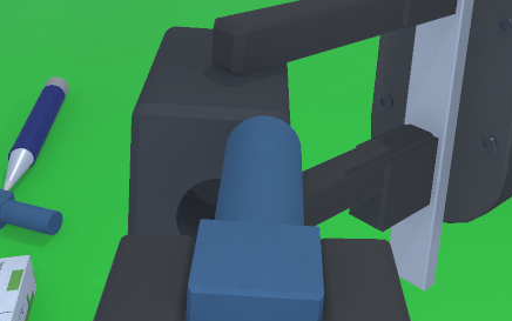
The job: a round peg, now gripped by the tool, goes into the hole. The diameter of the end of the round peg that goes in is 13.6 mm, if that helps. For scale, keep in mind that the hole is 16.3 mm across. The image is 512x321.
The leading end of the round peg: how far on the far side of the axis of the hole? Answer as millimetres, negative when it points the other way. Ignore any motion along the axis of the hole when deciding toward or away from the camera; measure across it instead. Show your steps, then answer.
Leading end at (263, 150), hole at (220, 218)
Gap along the axis ≈ 1.3 mm
Pushed straight in, it lands at (263, 147)
Its miss has a component of 73.0 px nearer to the camera
Scale that way ≈ 4.94 px/mm
Offset = 73.0 / 4.94 = 14.8 mm
Final answer: -14.8
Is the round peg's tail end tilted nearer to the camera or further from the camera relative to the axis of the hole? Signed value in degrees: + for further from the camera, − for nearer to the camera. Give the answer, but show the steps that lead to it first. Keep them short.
If it were straight, the round peg would be seen about 27° from end-on
It's seen about 27° from end-on
Its tail end leans 27 - 27 = 0°
Final answer: 0
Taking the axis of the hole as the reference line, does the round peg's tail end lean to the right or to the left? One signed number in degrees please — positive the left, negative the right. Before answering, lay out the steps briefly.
Leading end at (263, 150)
30 mm back along its center line: (257, 248)
If it were straight, that would be at (261, 246)
The difference has a component of 3.8 px to the left
At about 6.95 px/mm, that's 3.8 / 6.95 = 0.5 mm
Its tail end leans asin(0.5 / 30) = 1° that way, so its leading end points to the right
Final answer: 1
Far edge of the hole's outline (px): (217, 256)
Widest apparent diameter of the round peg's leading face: 75 px
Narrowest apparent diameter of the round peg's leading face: 68 px
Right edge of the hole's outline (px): (263, 220)
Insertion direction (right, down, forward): [-0.03, -0.25, 0.97]
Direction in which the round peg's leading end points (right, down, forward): [-0.01, -0.26, 0.97]
